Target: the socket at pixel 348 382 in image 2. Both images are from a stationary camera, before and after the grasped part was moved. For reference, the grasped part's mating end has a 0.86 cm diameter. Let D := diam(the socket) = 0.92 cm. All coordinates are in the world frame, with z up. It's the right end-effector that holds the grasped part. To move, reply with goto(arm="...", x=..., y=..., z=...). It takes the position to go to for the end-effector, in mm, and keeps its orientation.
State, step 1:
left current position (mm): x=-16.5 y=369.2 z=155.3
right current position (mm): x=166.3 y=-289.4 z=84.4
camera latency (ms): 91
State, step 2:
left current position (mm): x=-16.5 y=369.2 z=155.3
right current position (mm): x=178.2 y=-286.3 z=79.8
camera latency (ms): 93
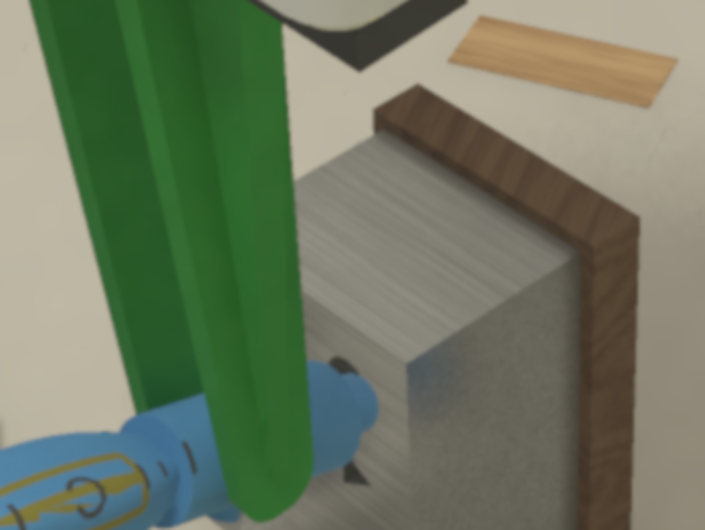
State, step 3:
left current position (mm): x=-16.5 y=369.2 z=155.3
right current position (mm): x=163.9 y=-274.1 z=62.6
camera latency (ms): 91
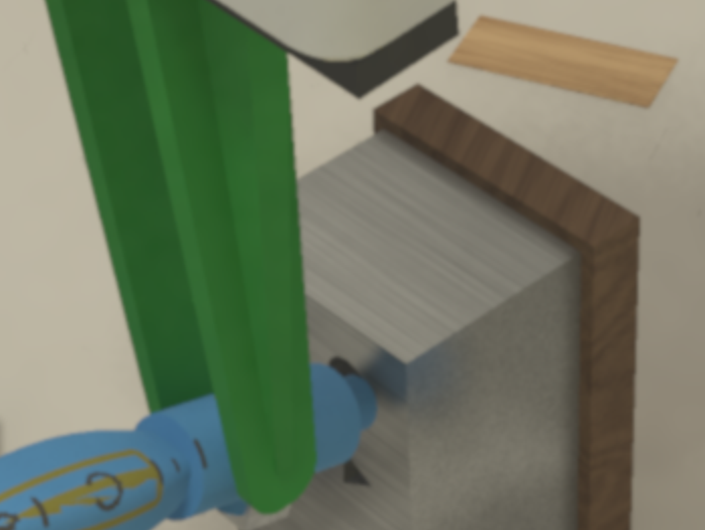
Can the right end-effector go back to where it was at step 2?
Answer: goto(arm="right", x=178.2, y=-286.3, z=79.8)
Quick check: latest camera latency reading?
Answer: 91 ms
